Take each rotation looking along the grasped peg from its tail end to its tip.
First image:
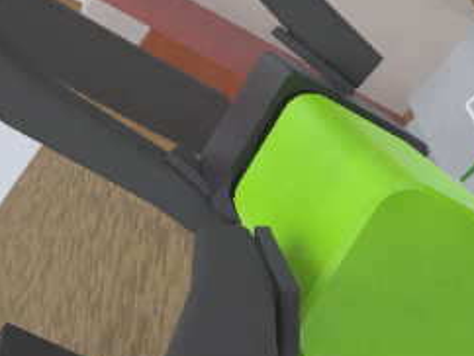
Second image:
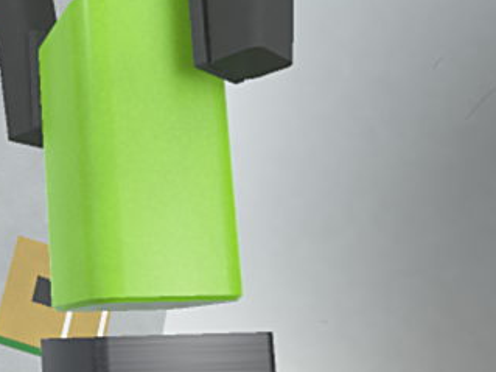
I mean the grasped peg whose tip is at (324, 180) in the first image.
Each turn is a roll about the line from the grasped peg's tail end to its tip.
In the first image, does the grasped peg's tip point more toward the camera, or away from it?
Away
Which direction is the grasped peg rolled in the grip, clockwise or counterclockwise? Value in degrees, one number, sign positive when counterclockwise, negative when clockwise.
-30
